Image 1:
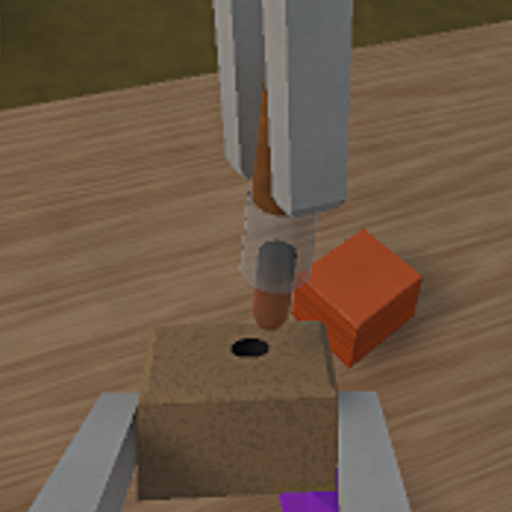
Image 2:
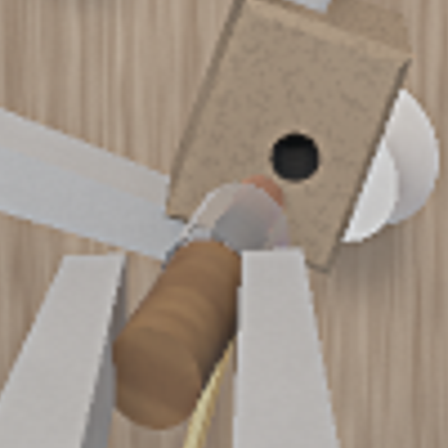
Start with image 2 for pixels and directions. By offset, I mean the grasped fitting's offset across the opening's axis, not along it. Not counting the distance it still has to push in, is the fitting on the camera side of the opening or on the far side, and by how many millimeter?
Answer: On the far side, 1.8 mm.
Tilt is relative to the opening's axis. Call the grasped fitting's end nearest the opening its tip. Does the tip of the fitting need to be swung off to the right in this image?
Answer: No.
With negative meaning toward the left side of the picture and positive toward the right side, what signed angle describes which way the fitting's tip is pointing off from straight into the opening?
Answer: +15°
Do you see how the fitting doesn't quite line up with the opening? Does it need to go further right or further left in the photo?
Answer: It needs to go further right.
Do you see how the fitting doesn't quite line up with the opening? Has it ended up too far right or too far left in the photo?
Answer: It's ended up too far left.
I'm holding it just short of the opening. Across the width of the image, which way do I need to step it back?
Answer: To the right.
